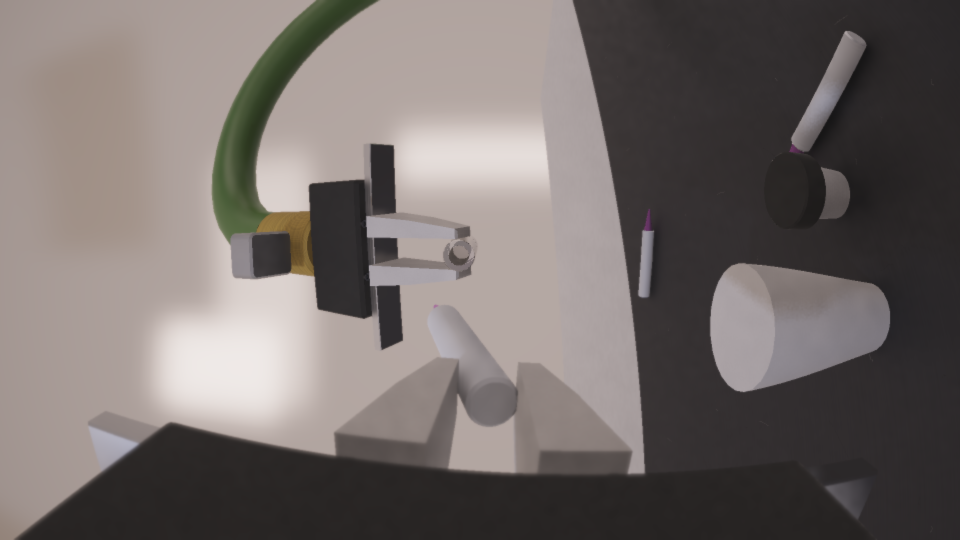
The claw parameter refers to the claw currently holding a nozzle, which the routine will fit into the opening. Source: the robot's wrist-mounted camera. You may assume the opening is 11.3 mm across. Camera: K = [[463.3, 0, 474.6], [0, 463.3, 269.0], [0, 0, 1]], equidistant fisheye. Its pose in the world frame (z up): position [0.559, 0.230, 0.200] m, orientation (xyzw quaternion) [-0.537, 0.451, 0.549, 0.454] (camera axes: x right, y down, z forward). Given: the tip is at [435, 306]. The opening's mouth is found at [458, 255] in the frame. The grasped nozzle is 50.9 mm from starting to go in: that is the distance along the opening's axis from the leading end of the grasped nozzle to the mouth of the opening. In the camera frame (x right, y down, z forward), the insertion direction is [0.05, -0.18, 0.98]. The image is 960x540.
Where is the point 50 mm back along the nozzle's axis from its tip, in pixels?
[454, 339]

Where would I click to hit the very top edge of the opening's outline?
[458, 245]

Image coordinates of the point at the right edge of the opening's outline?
[468, 255]

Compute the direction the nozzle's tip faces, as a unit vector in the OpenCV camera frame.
[-0.22, -0.15, 0.96]

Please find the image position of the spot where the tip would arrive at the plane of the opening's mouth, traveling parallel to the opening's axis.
[447, 283]

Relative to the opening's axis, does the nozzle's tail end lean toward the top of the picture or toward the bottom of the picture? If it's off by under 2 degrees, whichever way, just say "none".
none

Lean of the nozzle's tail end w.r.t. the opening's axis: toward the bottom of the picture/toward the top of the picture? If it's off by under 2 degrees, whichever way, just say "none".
none

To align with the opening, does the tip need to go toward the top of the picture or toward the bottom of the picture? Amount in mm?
up, 15.6 mm

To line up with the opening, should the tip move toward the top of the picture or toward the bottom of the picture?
up

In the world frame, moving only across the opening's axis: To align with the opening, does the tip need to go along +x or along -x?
+x

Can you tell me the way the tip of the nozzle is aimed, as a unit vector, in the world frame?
[-0.02, 0.97, 0.23]

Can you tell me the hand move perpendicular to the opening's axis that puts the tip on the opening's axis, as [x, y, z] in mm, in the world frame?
[15.5, -0.2, -6.6]

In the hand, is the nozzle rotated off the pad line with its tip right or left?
left

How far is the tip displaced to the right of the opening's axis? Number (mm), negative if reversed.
-6.4

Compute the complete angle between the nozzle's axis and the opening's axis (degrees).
15 degrees
